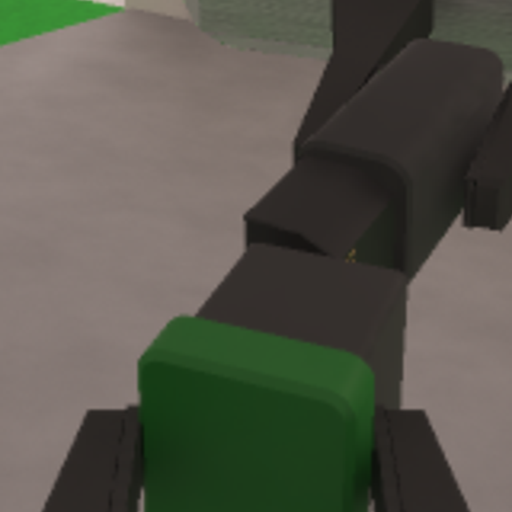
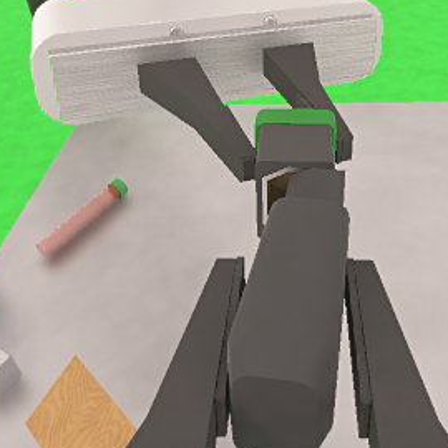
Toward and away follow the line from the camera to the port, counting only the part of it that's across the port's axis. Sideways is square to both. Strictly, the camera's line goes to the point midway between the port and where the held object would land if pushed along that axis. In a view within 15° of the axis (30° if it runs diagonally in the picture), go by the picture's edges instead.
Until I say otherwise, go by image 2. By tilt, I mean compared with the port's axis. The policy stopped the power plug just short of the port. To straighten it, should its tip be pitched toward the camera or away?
Its tip should be pitched toward the camera.
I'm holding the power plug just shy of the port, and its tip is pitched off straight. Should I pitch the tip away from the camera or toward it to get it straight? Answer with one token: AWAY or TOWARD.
TOWARD
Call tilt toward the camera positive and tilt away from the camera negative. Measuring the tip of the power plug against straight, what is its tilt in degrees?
-4°
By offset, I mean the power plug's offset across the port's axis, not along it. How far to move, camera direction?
3.3 mm away from the camera.
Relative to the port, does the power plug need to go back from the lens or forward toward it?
Back from the lens, 3.3 mm.
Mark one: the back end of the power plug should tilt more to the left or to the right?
right
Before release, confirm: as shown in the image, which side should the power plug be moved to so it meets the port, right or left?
Left
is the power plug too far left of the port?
no
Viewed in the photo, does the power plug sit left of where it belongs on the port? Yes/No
No
